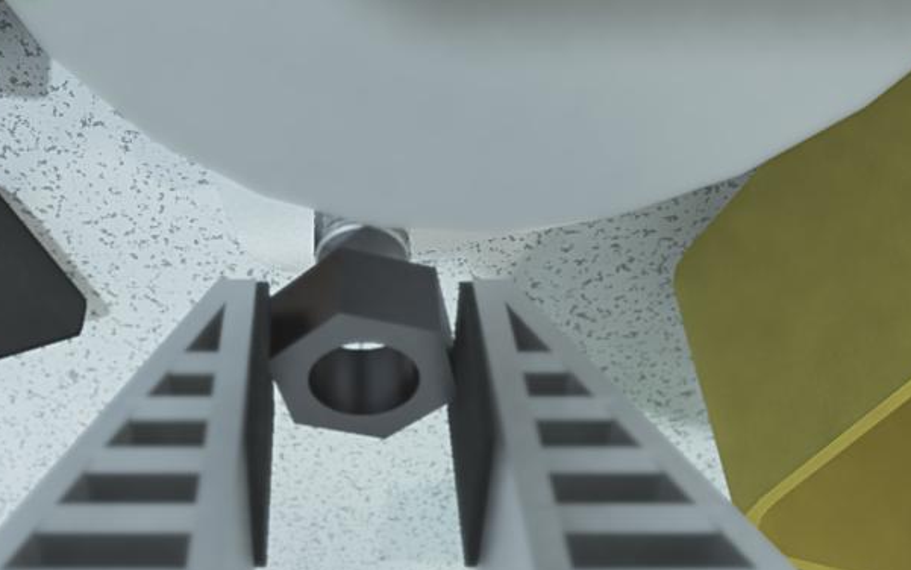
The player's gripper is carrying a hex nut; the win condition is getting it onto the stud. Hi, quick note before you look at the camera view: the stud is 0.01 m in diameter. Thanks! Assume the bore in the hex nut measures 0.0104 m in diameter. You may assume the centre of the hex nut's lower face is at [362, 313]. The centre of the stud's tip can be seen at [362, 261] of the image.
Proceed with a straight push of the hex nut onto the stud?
Yes. It's lined up and straight, so guide it straight on.
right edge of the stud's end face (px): [409, 259]
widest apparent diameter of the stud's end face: 95 px
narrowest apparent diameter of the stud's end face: 69 px
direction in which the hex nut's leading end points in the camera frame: [0.00, -0.78, 0.63]
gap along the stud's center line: 7.2 mm
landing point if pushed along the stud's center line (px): [360, 261]
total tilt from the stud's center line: 0.1 deg
